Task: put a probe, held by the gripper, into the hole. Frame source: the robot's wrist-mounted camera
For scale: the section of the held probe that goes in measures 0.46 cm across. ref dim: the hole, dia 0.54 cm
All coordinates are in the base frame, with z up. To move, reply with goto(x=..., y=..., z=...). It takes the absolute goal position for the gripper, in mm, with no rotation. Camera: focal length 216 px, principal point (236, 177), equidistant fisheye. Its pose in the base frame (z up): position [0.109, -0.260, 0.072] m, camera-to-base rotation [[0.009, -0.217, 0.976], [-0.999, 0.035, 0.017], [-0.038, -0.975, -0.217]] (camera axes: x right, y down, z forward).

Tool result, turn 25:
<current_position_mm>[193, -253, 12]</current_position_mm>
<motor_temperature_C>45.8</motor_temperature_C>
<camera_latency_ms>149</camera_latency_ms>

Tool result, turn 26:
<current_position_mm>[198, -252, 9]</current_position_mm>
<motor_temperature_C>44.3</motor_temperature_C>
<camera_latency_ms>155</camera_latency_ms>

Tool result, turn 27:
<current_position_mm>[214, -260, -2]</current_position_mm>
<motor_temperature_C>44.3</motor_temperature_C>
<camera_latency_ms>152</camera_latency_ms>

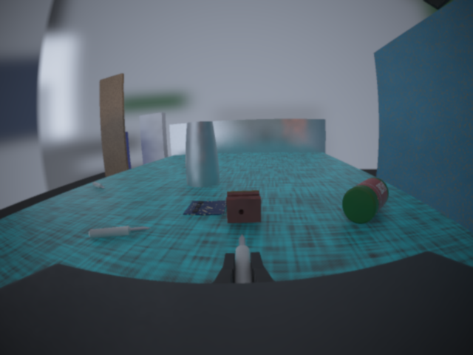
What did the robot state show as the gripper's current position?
[214, -260, -2]
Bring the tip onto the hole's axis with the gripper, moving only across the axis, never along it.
goto(x=214, y=-260, z=-2)
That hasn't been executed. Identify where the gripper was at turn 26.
[198, -252, 9]
